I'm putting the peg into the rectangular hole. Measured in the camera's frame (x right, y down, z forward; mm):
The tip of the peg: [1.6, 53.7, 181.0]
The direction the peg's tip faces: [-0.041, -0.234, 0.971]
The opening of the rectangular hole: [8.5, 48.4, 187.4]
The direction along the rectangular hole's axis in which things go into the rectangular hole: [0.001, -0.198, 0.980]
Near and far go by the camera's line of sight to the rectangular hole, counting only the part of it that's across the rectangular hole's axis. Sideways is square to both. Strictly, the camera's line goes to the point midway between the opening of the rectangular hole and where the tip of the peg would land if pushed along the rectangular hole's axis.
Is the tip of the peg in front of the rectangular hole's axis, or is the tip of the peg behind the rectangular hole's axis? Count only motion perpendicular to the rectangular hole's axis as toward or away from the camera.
Behind
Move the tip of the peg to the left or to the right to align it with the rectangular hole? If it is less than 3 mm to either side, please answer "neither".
Right
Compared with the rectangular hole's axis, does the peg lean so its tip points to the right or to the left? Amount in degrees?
Left, 2°
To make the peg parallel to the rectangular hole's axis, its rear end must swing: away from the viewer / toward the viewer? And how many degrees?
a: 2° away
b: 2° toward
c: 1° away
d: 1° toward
b
